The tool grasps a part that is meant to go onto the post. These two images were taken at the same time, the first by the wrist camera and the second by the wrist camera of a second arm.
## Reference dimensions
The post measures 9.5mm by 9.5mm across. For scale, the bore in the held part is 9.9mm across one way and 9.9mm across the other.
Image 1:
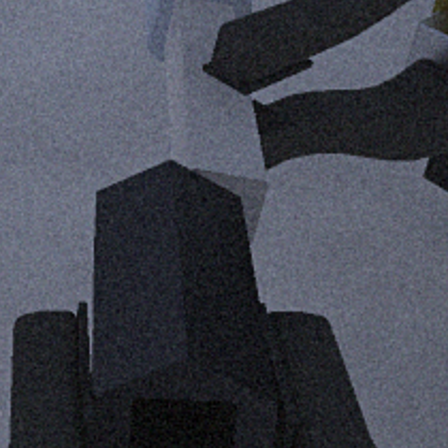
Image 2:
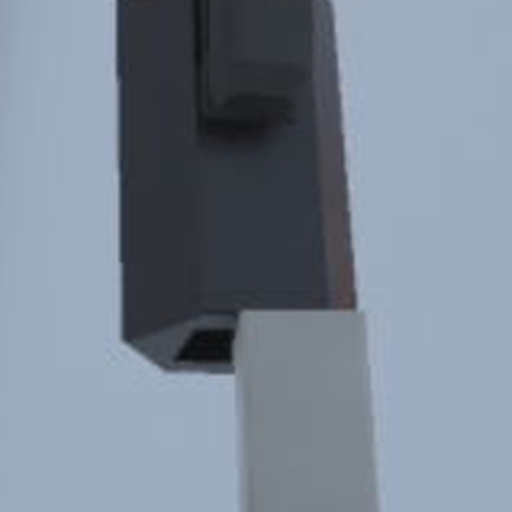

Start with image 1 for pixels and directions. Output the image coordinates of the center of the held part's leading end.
(166, 227)
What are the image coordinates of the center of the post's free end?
(221, 207)
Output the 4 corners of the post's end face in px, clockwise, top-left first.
(191, 167), (269, 181), (251, 246), (174, 233)
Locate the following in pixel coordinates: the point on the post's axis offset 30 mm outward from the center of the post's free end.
(244, 395)
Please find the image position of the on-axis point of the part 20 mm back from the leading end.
(175, 347)
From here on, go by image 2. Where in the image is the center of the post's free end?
(297, 329)
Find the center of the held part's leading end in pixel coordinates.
(242, 347)
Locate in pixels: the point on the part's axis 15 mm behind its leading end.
(234, 175)
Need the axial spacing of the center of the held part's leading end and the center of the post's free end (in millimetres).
0.4
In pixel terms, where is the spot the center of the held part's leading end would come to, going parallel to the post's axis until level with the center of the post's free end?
(242, 351)
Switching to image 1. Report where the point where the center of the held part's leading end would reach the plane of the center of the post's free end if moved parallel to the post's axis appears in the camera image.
(166, 225)
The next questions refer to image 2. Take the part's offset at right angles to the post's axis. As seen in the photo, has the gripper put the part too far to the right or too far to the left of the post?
It has put it too far to the left.
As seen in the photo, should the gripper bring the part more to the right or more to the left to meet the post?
It should bring it more to the right.
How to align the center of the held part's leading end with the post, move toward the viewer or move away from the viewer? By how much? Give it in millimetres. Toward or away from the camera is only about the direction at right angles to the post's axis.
5.6 mm toward
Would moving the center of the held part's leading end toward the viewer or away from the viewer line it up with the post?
Toward
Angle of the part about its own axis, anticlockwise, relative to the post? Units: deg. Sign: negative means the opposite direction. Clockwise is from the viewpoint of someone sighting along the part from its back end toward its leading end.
9
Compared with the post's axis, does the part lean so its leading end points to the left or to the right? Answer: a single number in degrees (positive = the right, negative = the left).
1
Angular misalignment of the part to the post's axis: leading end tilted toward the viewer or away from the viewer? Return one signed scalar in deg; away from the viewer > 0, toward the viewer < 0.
1
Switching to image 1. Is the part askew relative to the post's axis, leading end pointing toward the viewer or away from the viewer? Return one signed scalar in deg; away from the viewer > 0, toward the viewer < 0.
-1
